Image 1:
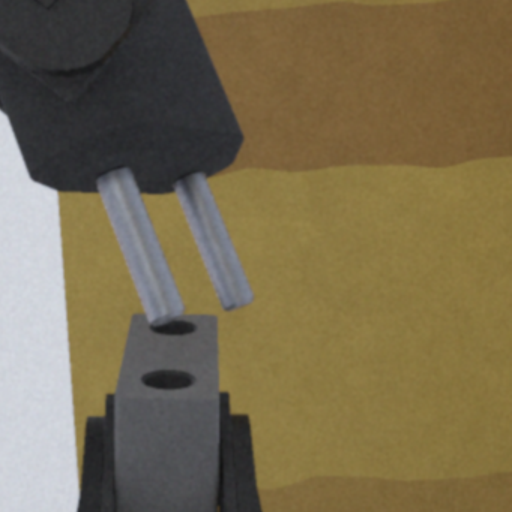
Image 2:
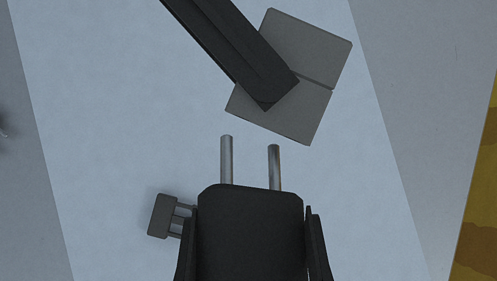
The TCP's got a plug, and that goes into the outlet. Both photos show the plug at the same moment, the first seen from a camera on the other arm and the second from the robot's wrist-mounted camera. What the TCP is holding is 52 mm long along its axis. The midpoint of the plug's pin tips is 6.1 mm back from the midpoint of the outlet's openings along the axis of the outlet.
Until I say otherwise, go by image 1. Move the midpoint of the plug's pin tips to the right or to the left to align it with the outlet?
left
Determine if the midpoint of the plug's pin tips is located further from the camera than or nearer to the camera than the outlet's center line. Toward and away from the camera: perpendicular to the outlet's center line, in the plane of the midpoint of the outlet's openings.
nearer
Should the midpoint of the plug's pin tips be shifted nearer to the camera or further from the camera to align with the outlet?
further
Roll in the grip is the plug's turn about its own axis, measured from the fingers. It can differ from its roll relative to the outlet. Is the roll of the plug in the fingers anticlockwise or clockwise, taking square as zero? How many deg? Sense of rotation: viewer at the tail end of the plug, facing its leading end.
clockwise, 30°
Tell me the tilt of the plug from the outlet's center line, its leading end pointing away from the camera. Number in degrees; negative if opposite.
-24
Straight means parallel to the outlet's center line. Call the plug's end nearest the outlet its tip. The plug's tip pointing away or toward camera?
toward
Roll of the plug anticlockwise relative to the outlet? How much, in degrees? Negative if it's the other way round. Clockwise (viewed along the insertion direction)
-24
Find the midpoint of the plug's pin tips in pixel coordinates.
[207, 313]
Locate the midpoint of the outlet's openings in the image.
[171, 351]
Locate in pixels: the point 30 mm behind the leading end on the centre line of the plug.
[119, 92]
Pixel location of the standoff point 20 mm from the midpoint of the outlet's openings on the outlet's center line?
[172, 194]
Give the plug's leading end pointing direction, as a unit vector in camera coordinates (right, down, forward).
[0.36, 0.90, -0.23]
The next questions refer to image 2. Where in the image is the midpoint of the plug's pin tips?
[250, 140]
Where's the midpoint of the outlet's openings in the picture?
[266, 128]
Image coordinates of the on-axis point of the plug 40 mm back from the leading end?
[253, 257]
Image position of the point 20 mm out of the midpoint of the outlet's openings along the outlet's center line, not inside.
[243, 182]
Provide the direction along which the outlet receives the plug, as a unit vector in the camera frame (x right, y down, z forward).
[0.39, -0.92, -0.01]
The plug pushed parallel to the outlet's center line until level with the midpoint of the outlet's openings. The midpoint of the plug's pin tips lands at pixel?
[257, 125]
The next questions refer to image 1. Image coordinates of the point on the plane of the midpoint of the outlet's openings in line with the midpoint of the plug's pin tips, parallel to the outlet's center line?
[206, 361]
